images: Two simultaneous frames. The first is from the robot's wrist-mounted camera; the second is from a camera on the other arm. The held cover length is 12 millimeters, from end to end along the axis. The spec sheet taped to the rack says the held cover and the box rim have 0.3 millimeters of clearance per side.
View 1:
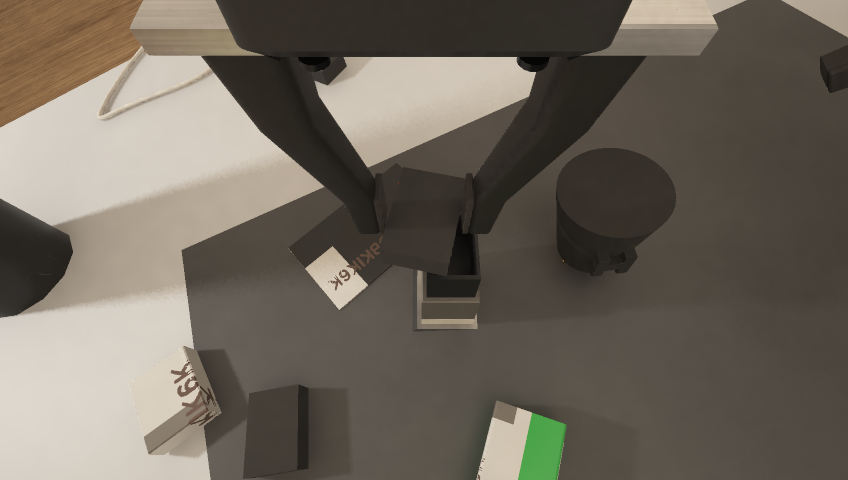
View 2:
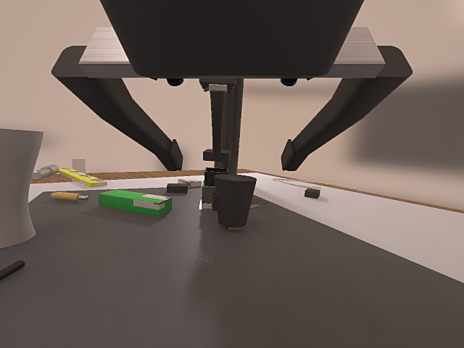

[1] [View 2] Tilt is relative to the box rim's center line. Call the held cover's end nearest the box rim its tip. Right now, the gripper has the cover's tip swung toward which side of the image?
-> Right

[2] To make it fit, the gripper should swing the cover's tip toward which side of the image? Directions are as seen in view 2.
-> Left

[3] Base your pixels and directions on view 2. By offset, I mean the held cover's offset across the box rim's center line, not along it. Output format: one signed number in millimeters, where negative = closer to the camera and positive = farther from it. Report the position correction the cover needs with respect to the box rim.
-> -11

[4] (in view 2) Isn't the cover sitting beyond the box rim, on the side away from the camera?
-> Yes

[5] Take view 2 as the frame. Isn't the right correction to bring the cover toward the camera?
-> Yes
